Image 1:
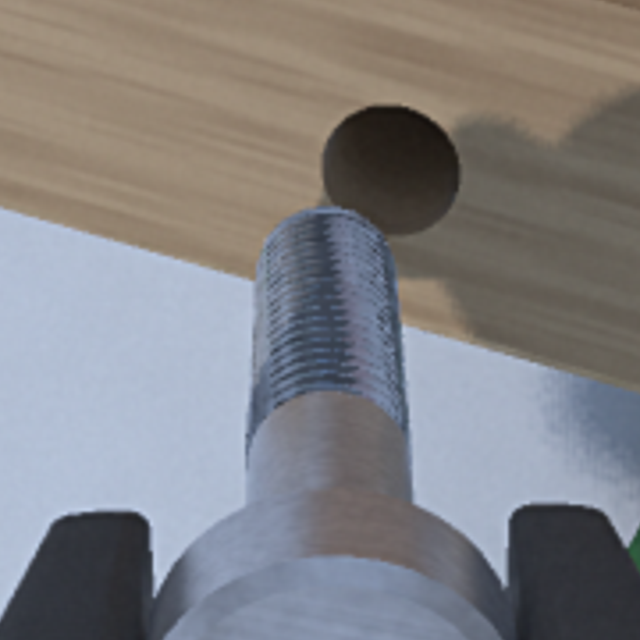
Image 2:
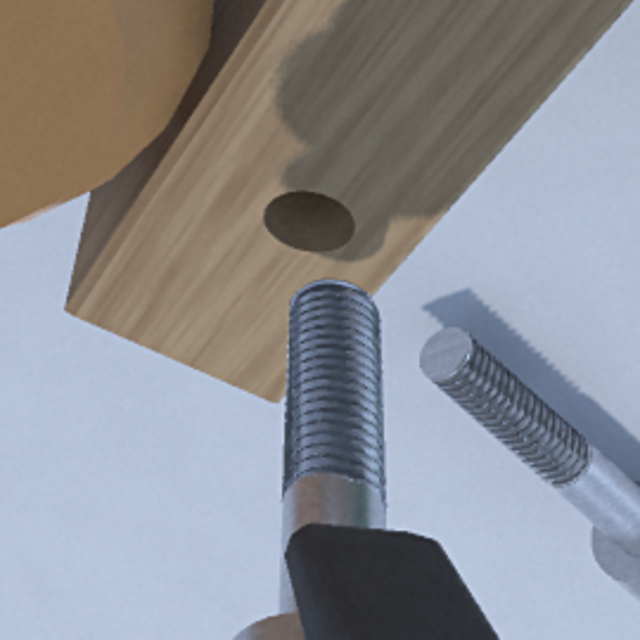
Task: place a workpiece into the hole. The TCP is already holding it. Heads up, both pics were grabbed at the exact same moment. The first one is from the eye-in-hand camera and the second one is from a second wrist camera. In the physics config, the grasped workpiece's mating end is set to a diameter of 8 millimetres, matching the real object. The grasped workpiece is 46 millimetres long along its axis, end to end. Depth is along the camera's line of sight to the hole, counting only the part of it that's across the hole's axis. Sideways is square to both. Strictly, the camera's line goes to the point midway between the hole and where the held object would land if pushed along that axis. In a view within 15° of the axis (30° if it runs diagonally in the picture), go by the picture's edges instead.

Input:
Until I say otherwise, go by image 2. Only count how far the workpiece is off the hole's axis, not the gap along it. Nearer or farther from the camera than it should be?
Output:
farther

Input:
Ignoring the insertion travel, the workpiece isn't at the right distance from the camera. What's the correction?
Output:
Bring it closer to the camera.

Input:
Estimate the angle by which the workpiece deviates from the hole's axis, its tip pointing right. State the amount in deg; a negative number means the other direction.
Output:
-2

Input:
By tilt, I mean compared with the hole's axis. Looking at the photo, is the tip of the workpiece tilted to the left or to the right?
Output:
To the left.

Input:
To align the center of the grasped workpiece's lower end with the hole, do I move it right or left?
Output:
Left

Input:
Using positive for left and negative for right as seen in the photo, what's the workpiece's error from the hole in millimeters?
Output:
-3 mm

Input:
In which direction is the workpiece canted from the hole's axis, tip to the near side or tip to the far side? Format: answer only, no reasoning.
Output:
Far side

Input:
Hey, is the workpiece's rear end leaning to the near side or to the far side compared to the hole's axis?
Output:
Near side
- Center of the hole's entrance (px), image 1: [390, 171]
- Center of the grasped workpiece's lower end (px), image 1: [326, 268]
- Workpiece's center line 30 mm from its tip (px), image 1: [329, 529]
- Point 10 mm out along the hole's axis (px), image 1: [362, 233]
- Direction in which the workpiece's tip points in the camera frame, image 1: [-0.02, -0.37, 0.93]
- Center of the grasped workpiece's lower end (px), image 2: [334, 310]
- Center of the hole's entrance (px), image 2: [308, 222]
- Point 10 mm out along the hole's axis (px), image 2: [302, 305]
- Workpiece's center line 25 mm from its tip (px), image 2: [333, 522]
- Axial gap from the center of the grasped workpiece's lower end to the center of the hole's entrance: 0.008 m
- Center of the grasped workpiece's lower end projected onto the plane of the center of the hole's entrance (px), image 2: [338, 247]
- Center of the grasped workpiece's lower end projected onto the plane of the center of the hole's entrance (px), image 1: [348, 219]
